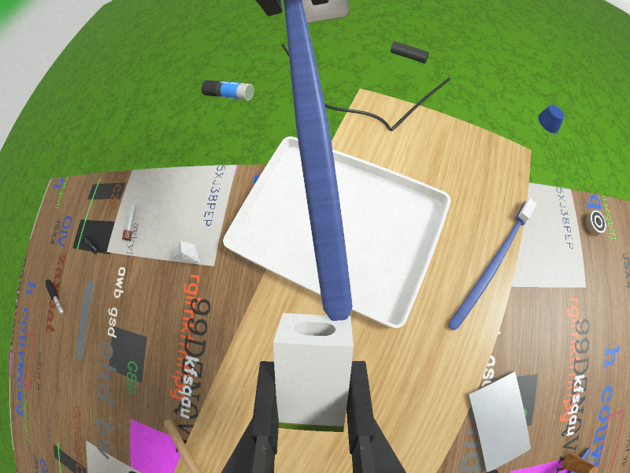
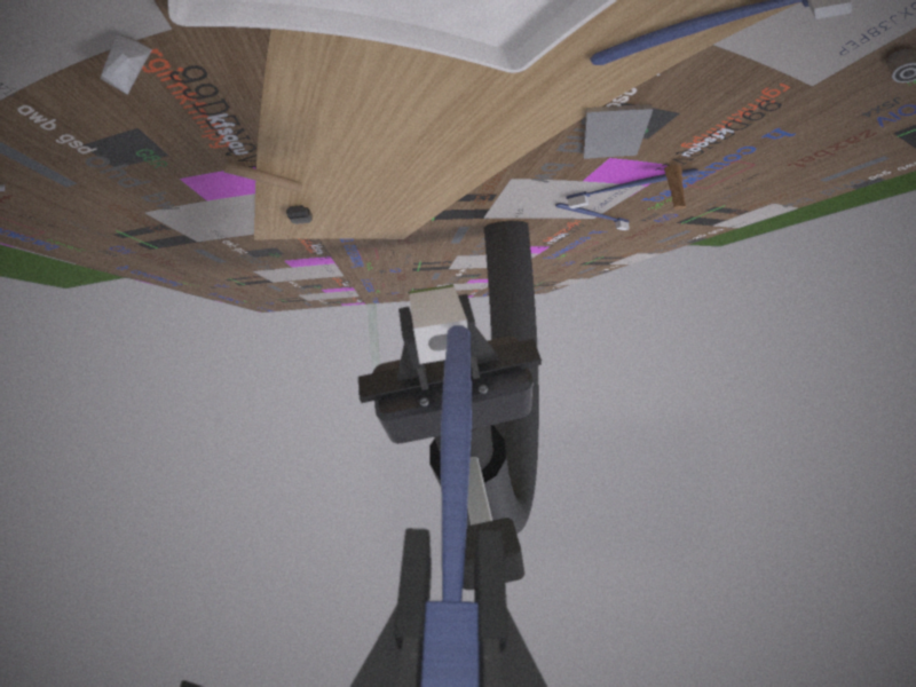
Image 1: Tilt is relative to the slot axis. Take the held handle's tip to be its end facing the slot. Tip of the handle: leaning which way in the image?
Right
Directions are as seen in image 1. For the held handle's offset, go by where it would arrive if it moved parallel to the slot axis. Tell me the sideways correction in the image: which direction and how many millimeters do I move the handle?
Left, 7.7 mm
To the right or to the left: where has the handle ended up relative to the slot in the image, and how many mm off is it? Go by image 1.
To the right, 7.7 mm
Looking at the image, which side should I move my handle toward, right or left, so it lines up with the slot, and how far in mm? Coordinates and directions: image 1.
Left, 7.7 mm
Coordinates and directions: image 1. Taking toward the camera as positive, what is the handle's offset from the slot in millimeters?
-6.4 mm
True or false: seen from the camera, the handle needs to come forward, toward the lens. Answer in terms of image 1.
True
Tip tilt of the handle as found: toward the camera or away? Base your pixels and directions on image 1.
As found, the tip is tilted 2° toward the camera.
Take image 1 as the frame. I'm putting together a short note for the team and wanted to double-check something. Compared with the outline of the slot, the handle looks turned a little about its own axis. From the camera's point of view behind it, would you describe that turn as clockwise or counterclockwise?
Clockwise
